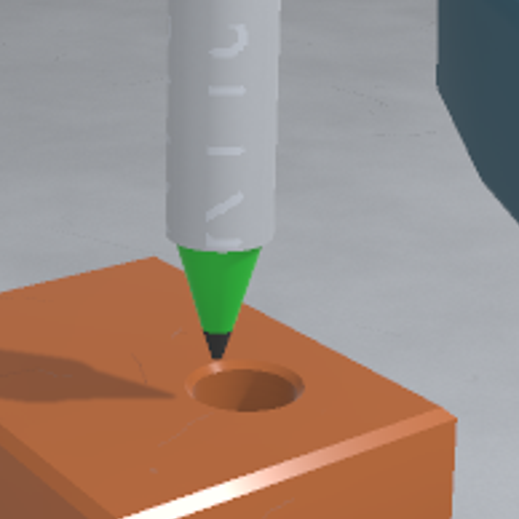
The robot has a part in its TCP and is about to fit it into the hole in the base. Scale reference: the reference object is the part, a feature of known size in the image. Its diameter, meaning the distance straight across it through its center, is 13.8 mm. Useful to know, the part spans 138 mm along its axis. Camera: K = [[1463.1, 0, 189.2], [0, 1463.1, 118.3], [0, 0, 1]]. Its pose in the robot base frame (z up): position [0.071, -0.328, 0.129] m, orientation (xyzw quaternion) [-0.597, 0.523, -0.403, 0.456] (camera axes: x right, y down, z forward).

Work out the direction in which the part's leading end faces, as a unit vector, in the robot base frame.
[0.01, 0.01, -1.00]
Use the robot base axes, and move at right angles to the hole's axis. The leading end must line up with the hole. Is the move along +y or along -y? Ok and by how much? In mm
3.2 mm -y
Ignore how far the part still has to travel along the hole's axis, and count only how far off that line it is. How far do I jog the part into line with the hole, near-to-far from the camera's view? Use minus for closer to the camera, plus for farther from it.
+5.5 mm
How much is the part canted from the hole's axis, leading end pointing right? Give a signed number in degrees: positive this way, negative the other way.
-1
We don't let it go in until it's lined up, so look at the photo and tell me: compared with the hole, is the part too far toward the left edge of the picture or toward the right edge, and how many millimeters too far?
Toward the left edge, 3.7 mm
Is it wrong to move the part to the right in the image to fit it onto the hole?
No
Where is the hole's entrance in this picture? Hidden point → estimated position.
(244, 384)
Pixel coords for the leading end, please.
(216, 357)
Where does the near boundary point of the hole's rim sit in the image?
(244, 408)
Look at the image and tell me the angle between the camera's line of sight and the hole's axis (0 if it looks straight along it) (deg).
65
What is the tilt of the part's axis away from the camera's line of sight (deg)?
65
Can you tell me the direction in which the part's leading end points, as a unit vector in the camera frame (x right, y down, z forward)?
[-0.01, 0.96, 0.27]
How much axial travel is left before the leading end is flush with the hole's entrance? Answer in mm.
6.4 mm
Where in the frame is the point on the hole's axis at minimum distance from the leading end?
(245, 341)
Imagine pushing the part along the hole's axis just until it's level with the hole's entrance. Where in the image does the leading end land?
(216, 402)
